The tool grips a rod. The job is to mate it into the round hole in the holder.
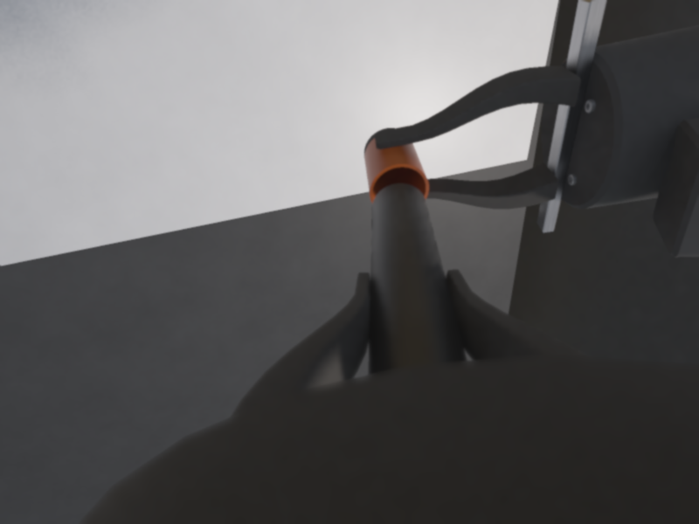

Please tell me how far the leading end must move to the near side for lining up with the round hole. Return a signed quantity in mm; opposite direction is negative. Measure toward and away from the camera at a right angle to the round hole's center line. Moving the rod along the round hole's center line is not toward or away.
2
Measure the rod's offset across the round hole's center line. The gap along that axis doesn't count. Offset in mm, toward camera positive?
-2 mm
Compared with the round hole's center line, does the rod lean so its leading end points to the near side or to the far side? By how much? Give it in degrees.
far side, 8 degrees
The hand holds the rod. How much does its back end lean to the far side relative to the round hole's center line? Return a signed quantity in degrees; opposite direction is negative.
-8
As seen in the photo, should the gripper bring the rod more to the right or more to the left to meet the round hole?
It should bring it more to the right.
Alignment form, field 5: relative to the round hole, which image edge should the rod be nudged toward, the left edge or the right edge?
Right edge
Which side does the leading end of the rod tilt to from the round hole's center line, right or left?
right
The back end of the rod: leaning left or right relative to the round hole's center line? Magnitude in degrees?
left, 3 degrees
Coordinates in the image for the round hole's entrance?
[399, 191]
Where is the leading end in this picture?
[399, 209]
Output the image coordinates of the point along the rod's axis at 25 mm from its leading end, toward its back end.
[402, 240]
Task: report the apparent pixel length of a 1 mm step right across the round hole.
2.3
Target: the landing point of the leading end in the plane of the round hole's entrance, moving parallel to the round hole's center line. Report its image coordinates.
[395, 196]
